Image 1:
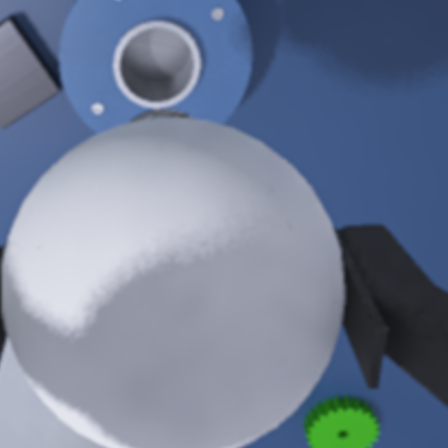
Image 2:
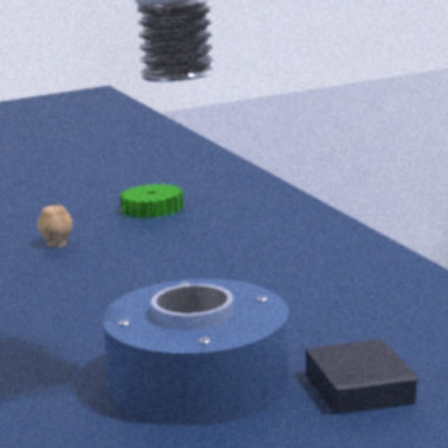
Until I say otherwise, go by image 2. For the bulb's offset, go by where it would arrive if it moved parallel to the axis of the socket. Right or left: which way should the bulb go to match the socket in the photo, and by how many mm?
Right, 1 mm
